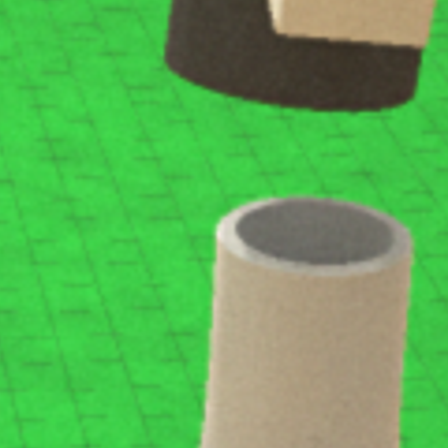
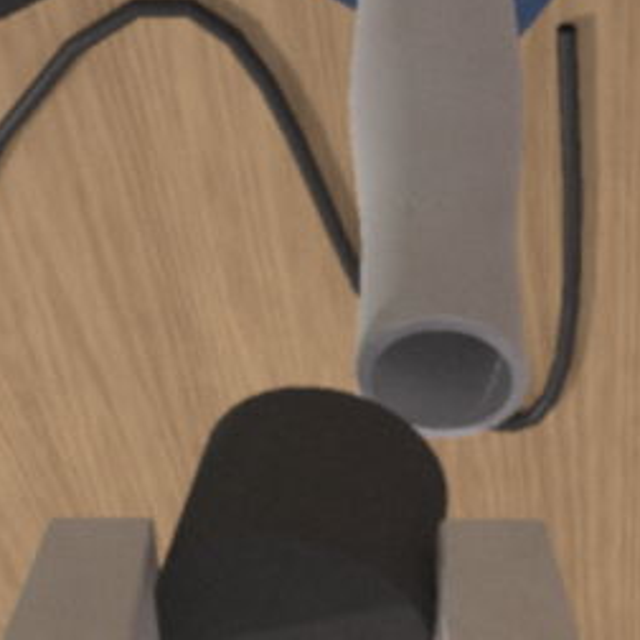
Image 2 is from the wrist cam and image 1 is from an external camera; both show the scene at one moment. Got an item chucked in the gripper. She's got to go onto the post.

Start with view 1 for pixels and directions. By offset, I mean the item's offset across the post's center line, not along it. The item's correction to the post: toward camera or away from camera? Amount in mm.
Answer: Toward camera, 8.6 mm.
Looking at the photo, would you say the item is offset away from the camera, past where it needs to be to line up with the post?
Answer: Yes
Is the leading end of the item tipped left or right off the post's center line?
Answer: left
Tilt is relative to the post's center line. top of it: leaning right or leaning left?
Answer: right
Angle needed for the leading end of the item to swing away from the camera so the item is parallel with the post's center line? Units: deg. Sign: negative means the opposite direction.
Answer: 6
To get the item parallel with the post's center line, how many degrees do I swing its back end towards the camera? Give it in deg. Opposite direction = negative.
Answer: 6
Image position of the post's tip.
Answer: [315, 232]
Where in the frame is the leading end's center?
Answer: [288, 77]
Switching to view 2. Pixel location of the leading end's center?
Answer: [324, 479]
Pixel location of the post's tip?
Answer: [441, 381]
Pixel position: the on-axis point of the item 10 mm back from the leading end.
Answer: [298, 593]
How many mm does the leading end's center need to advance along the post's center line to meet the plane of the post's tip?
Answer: 8.6 mm
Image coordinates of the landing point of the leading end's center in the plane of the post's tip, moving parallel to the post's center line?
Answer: [332, 391]
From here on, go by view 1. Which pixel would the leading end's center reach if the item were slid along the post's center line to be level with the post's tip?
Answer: [281, 185]
